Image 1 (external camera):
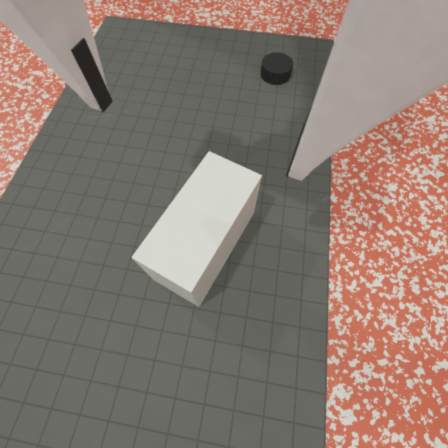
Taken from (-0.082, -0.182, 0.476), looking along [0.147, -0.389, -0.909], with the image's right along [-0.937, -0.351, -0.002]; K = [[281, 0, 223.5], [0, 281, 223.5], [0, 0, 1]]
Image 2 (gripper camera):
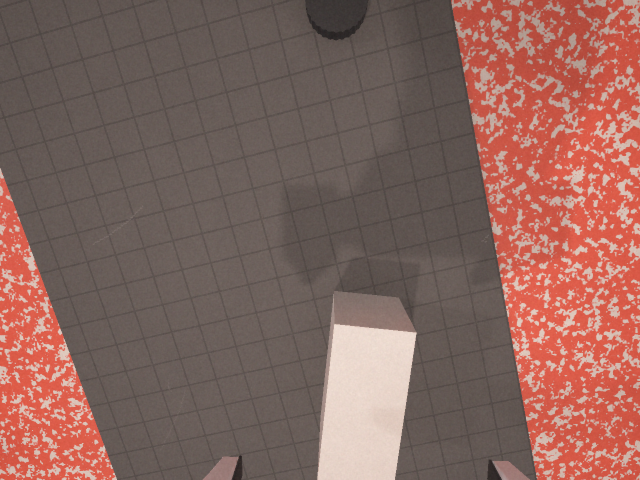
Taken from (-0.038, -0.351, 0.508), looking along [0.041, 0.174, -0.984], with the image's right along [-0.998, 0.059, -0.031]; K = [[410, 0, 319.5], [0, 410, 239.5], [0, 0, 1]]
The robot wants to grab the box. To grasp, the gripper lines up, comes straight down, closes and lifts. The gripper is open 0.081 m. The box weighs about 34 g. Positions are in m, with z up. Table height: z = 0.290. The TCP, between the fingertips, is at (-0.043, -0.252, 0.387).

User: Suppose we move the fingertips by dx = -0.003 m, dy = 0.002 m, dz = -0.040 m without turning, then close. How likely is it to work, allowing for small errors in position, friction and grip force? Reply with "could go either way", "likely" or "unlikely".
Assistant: unlikely

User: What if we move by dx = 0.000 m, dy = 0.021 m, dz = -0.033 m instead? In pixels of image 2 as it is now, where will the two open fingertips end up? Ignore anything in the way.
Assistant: (264, 453) and (457, 455)
